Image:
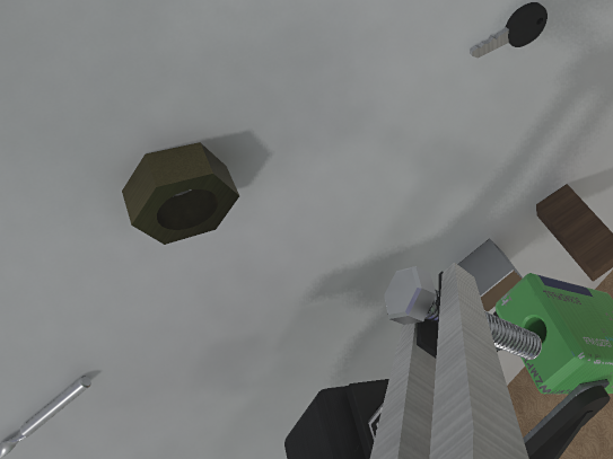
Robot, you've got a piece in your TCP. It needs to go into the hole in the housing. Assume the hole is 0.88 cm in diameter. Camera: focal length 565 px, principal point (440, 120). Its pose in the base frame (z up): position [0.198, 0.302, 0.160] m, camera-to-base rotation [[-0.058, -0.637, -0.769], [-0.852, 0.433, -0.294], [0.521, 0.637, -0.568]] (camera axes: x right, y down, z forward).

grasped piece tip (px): (531, 346)
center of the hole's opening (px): (533, 331)
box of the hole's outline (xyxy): [522, 316, 545, 345]
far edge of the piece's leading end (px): (522, 345)
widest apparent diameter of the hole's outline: 29 px
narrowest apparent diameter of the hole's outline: 23 px
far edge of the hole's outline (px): (522, 329)
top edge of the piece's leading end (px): (534, 333)
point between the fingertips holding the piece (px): (440, 288)
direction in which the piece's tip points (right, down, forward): [0.70, 0.47, 0.53]
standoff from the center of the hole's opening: 11 mm
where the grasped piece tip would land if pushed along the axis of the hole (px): (551, 348)
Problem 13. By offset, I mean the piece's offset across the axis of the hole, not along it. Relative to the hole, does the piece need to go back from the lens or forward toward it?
Back from the lens, 7 mm.
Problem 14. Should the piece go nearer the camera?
No
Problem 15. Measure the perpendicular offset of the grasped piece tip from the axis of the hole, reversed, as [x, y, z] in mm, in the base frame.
[-2.2, 0.7, -7.8]
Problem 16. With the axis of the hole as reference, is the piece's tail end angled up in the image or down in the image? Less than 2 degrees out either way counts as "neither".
up
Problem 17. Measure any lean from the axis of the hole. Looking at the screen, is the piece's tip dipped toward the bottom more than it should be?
Yes
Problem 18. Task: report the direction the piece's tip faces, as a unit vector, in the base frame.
[-0.75, -0.55, 0.36]
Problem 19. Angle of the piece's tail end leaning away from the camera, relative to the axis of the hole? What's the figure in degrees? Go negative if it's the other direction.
+6
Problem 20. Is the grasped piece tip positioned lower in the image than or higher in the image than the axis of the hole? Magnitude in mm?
lower, 5 mm
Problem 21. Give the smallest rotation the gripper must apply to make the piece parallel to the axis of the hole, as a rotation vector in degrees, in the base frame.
[8, -9, 2]
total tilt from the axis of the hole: 12 degrees
